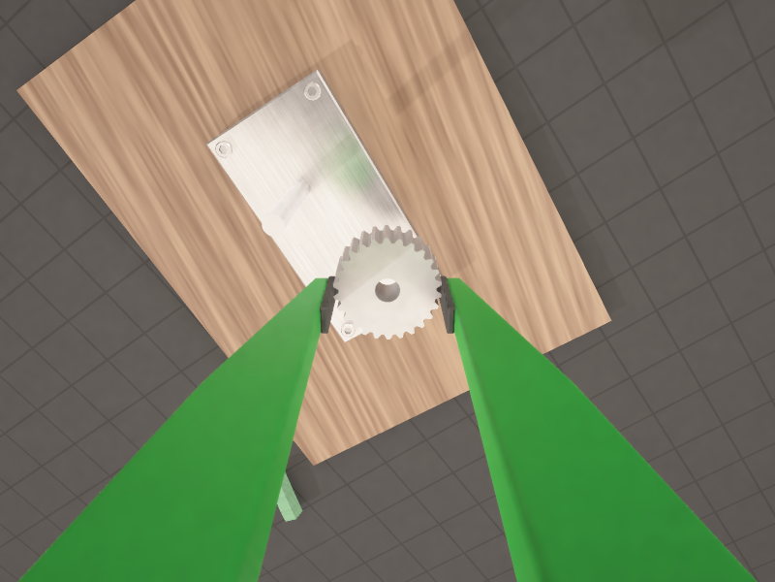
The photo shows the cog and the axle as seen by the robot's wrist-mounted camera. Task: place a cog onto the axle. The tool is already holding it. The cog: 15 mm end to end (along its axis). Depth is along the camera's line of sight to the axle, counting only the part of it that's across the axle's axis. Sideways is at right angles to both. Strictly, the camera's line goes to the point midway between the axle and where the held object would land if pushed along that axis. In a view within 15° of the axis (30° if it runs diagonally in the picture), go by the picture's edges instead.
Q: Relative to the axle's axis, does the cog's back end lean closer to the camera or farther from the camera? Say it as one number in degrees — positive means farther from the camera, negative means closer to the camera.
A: -1
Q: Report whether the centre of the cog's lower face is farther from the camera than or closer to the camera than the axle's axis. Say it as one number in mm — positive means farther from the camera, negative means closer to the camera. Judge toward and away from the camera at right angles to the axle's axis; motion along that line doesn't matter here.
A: 1
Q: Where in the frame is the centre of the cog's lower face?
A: (387, 273)
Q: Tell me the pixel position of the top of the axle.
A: (273, 225)
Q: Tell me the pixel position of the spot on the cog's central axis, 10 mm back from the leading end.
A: (387, 285)
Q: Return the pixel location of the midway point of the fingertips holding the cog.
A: (387, 287)
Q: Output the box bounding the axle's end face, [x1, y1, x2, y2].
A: [261, 214, 284, 236]
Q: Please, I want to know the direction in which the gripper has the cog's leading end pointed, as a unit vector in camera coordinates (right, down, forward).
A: [0.00, -0.36, 0.93]
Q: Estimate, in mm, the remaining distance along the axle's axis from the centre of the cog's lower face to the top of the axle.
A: 3 mm
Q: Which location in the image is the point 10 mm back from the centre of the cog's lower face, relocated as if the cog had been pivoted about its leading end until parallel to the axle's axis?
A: (386, 285)
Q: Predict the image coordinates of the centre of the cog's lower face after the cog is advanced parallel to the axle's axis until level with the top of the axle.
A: (387, 270)
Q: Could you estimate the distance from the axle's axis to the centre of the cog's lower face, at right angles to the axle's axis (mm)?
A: 39 mm
